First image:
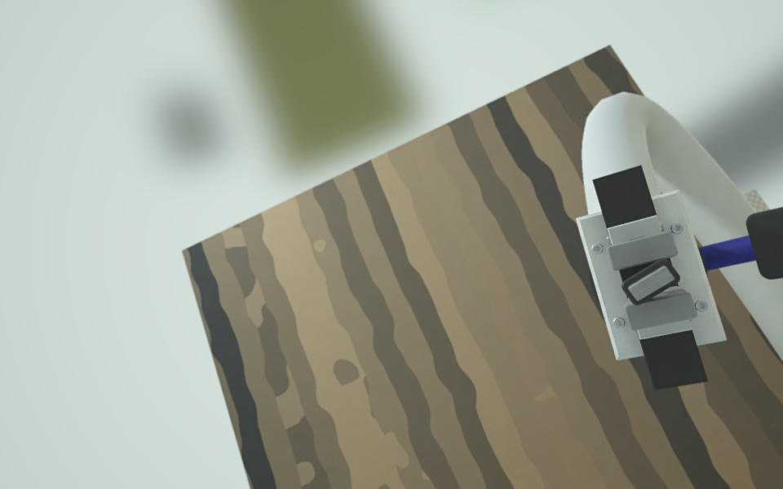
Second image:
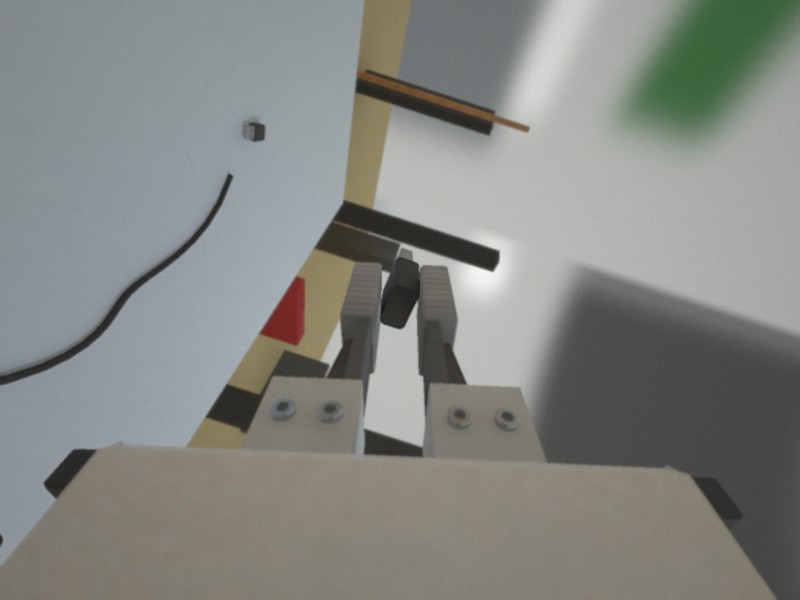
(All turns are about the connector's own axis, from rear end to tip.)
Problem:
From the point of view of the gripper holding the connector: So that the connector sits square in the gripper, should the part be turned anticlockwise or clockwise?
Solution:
anticlockwise

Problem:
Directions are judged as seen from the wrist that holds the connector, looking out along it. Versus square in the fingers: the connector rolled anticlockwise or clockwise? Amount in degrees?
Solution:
clockwise, 19°

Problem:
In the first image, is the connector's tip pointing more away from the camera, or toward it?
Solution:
toward

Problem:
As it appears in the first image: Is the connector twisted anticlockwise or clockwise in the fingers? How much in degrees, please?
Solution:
anticlockwise, 19°
